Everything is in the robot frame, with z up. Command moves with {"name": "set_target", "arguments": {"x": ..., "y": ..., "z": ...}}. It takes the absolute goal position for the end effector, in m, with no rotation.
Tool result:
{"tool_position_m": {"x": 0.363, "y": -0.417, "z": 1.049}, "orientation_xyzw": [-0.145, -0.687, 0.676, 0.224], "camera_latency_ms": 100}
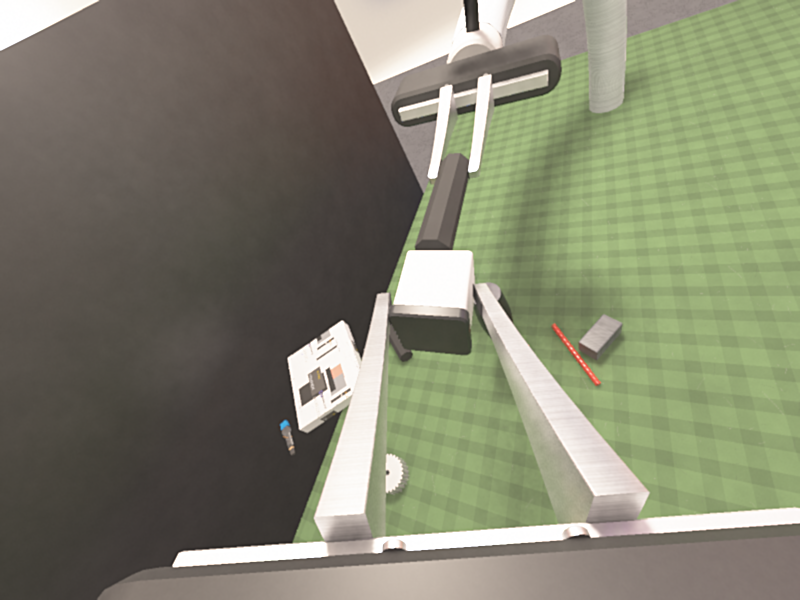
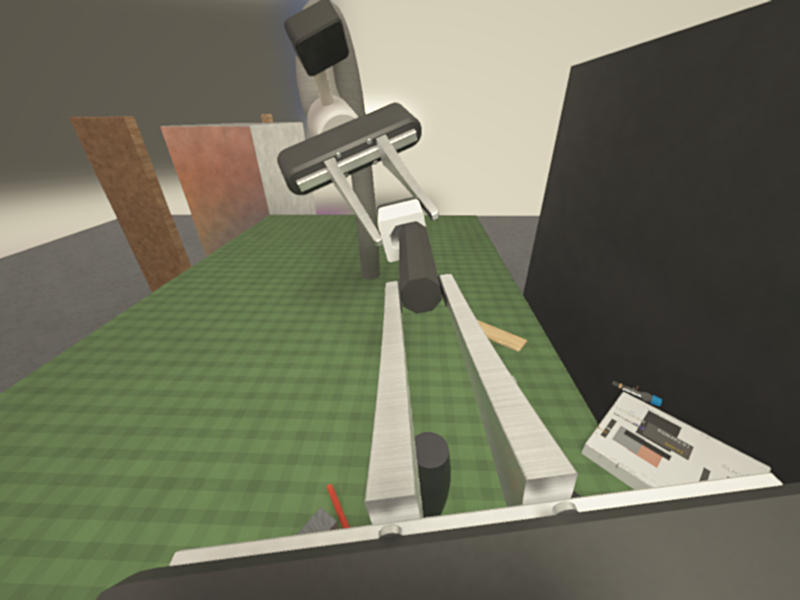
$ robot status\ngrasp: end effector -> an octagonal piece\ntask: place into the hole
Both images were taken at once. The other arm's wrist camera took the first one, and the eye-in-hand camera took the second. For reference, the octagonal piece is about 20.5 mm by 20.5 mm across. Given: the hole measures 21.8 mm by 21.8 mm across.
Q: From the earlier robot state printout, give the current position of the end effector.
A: {"x": 0.363, "y": -0.417, "z": 1.049}
